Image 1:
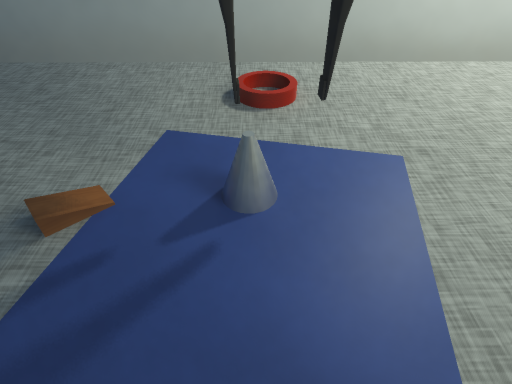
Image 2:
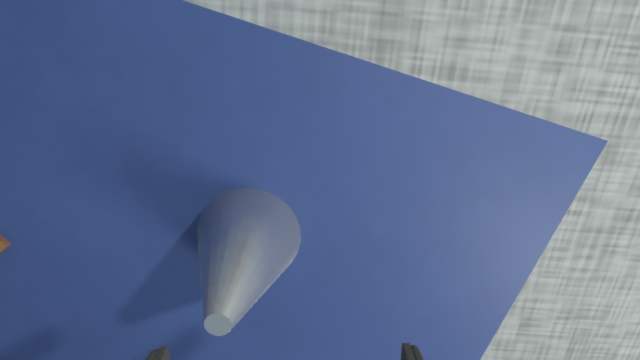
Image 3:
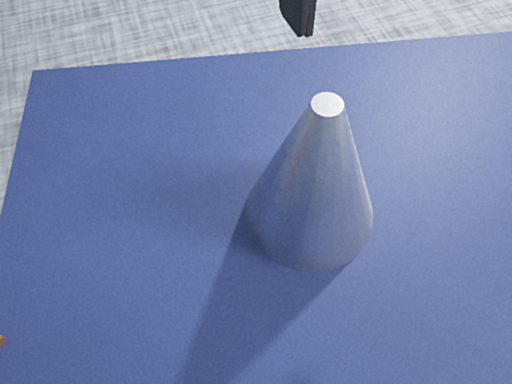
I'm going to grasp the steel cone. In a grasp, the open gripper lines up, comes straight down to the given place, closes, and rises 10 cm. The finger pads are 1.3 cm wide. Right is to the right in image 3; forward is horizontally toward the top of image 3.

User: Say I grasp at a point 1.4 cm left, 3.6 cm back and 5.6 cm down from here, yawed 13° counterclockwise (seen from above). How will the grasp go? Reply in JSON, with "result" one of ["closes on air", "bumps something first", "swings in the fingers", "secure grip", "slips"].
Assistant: {"result": "slips"}
